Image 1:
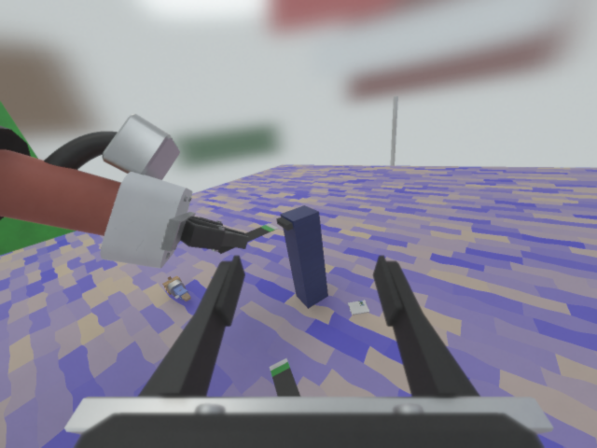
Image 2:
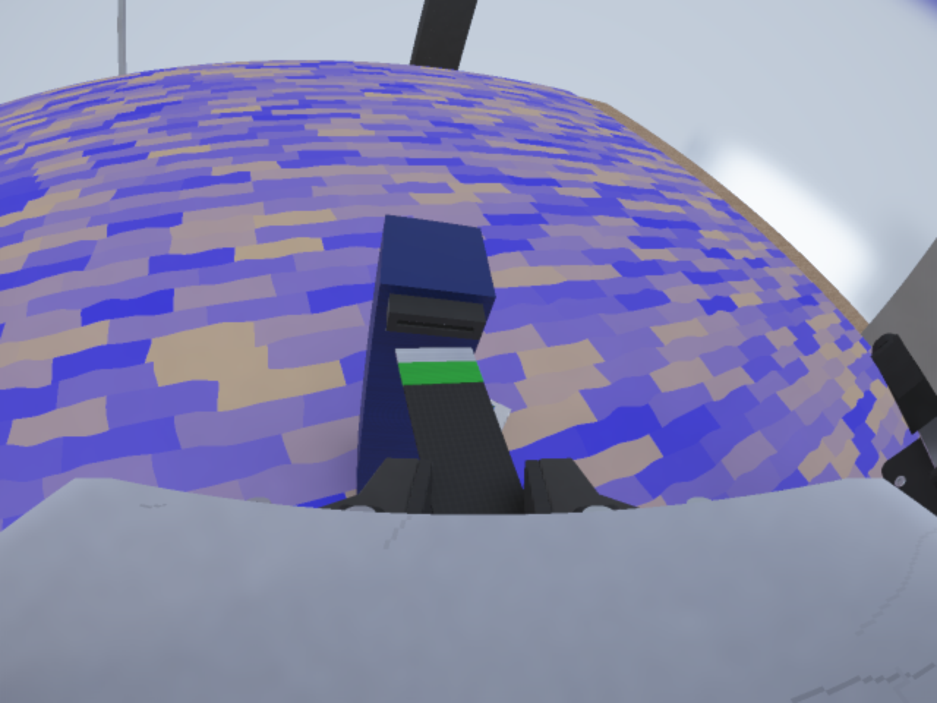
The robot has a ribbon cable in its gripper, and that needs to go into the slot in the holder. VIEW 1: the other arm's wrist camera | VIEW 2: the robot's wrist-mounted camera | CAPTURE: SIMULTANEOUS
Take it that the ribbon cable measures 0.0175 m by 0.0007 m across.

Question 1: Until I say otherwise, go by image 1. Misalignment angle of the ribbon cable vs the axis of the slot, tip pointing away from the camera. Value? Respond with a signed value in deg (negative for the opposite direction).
9
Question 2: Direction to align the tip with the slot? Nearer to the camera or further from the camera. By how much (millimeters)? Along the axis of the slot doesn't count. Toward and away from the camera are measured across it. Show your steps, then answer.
Image 1: tip at [273, 225], slot at [281, 224]
Image 2: tip at [434, 349], slot at [436, 326]
Let g be the gap along the axis, d the offset away from image 1's camera, and s the offset downward in image 1
s ≈ -1.7 mm
In image 1 it looks 8.1 mm out along the axis: 0.93 g + 0.36 d = 8.1
In image 2 it looks -0.8 mm across the axis (right is positive): -0.98 d + 0.2 s = -0.8
Solving: g = 8.5 mm, d = 0.5 mm
Answer: 0.5 mm nearer
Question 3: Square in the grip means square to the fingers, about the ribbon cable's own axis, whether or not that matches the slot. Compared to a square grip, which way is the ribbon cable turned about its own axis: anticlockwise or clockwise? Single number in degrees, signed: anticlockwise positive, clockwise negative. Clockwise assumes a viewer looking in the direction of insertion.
-16
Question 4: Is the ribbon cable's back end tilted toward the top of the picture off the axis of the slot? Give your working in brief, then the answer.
Tip at [273, 225]
50 mm back along its center line: [225, 246]
If it were straight, that would be at [223, 244]
The difference has a component of 2.4 px toward the bottom of the picture
At about 1.14 px/mm, that's 2.4 / 1.14 = 2.1 mm
Its back end leans asin(2.1 / 50) = 2° that way, so its tip points toward the top of the picture
Answer: no
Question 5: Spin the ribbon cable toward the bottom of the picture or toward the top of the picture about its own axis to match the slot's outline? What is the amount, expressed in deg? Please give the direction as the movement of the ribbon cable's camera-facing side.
1 degree up
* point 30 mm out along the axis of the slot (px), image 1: [254, 235]
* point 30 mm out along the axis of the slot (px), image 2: [445, 436]
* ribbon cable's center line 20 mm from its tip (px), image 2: [456, 424]
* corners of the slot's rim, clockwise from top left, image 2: [398, 320], [473, 328], [472, 332], [397, 324]
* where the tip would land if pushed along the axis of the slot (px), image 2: [432, 322]
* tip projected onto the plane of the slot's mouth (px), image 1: [280, 223]
